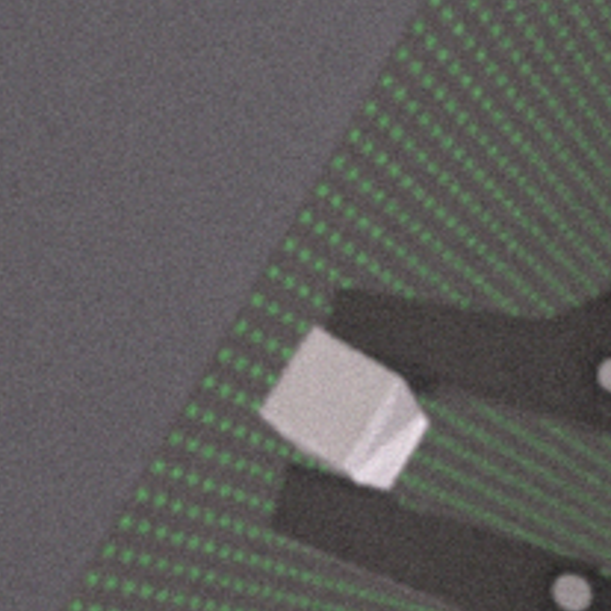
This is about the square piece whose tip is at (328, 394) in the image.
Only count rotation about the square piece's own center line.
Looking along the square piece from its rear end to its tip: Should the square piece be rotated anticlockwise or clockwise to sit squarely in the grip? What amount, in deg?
clockwise, 16.8°
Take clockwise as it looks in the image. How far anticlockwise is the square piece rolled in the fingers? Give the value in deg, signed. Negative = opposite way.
-16.8
